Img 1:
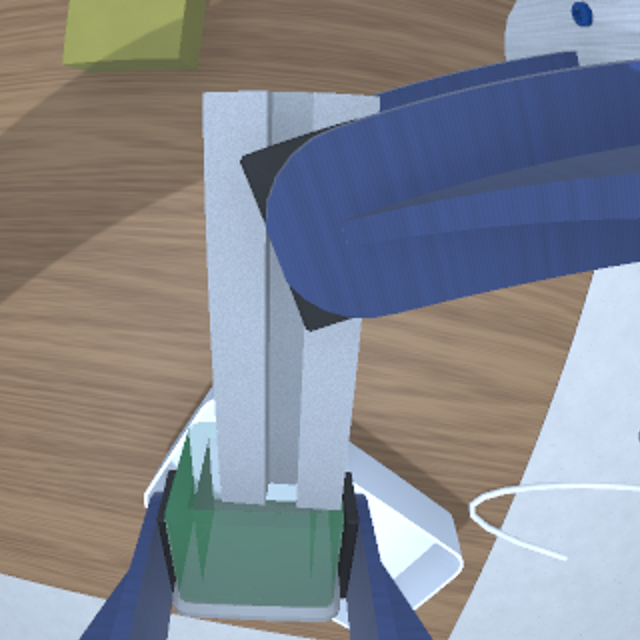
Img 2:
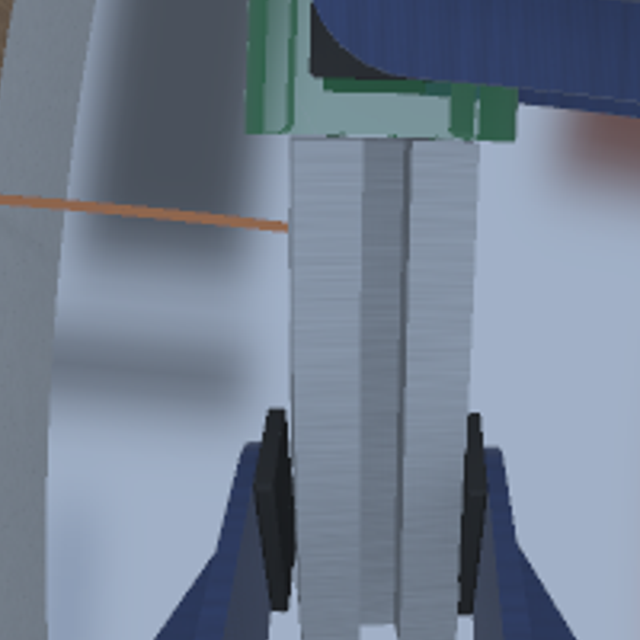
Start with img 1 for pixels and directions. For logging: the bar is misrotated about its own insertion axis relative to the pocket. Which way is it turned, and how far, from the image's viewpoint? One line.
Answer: clockwise 3.8 degrees

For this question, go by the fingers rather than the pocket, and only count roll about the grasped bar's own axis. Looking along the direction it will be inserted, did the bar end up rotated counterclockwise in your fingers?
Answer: No

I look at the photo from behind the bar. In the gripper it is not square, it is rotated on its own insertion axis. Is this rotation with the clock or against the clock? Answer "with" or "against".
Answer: with

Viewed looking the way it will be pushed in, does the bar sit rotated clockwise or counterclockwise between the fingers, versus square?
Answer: clockwise

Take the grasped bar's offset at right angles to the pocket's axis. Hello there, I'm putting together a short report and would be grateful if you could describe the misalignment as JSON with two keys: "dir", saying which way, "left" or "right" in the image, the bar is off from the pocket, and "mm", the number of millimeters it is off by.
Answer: {"dir": "right", "mm": 5.0}

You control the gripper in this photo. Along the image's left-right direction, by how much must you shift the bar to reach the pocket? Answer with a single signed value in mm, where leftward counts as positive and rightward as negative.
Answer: +5.0 mm

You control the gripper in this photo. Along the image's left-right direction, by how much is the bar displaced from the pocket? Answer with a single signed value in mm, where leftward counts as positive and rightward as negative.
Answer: -5.0 mm
